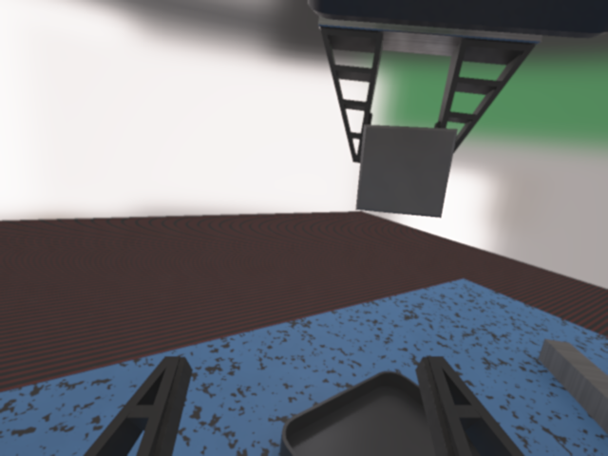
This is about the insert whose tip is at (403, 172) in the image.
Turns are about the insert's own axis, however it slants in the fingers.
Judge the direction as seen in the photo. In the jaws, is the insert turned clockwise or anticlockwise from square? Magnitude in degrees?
Anticlockwise, 4°
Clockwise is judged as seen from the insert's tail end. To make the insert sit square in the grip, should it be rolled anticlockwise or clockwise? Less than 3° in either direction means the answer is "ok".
Anticlockwise
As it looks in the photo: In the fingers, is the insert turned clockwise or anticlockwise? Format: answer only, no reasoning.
Anticlockwise
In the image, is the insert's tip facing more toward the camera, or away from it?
Toward
